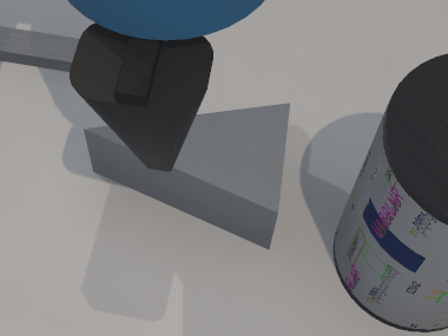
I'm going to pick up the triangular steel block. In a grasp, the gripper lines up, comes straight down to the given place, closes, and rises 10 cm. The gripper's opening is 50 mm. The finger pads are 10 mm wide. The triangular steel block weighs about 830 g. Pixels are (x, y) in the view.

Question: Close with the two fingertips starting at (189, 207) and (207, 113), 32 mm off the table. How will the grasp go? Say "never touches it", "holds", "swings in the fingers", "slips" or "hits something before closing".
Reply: holds
